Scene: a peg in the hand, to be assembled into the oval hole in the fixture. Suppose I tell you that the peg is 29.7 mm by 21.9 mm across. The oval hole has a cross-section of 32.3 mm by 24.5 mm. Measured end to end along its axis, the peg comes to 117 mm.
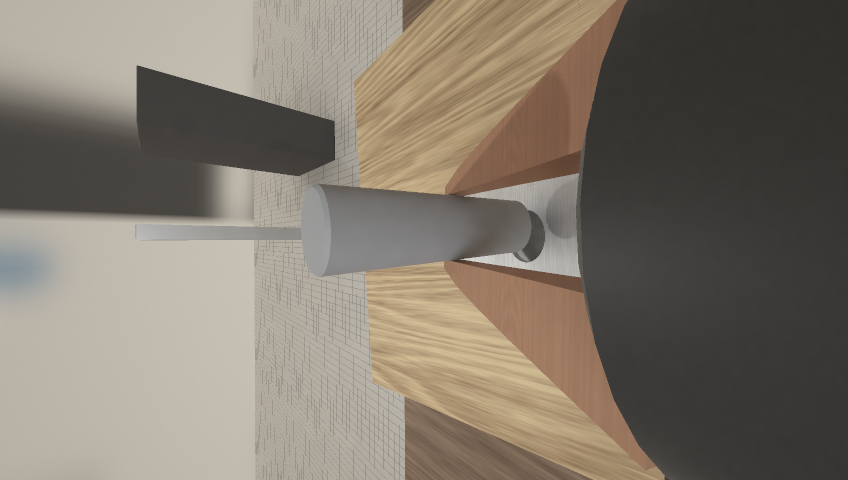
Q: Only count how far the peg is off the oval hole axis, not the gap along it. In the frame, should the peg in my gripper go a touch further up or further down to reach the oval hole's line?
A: down
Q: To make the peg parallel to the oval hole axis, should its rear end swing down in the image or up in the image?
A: Up
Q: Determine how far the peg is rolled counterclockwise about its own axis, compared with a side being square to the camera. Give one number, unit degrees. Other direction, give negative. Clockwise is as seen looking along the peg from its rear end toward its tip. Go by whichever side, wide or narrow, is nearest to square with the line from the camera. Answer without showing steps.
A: 0
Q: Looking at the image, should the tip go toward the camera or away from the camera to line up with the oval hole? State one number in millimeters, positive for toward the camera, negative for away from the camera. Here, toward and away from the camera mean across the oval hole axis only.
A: -1.1
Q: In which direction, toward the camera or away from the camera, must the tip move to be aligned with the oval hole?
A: Away
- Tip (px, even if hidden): (514, 226)
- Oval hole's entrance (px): (525, 236)
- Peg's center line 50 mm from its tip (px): (456, 227)
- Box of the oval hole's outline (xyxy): [508, 210, 544, 262]
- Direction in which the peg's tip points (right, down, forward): [0.75, -0.04, 0.67]
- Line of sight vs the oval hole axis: 29°
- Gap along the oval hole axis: 15.1 mm
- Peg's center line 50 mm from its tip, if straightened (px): (457, 223)
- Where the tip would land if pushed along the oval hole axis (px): (527, 227)
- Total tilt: 2°
